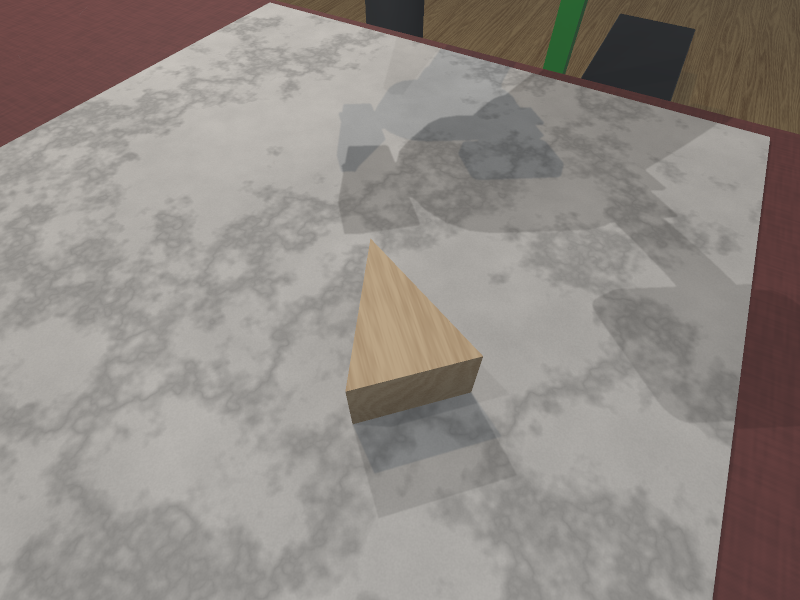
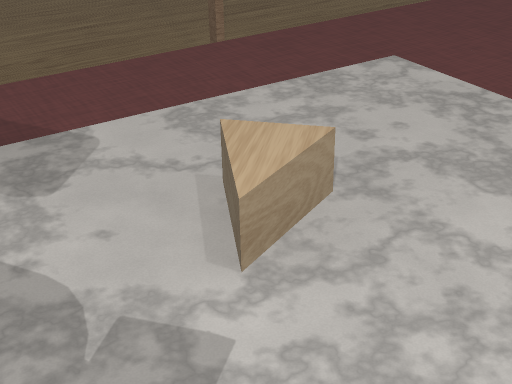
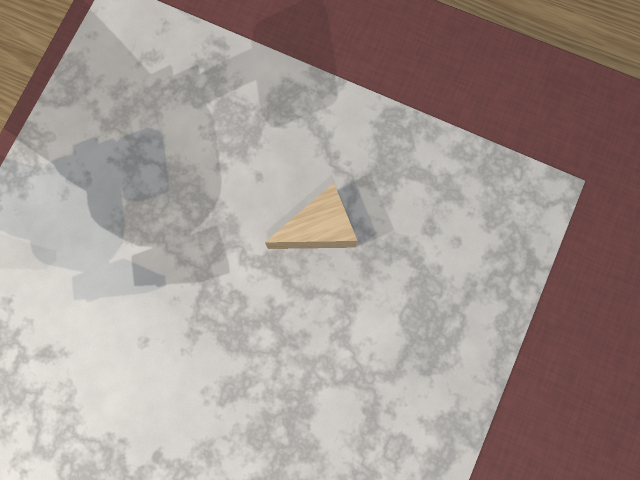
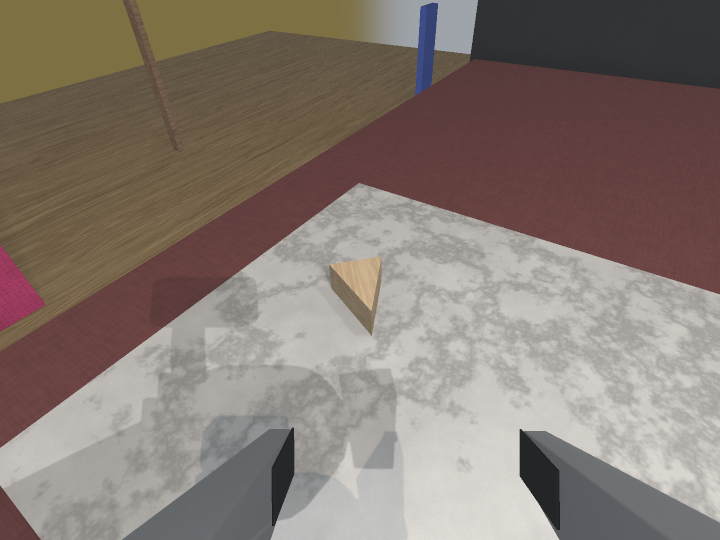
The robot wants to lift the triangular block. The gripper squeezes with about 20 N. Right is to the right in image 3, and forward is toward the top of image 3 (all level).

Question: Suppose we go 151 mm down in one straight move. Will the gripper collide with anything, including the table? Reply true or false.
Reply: true
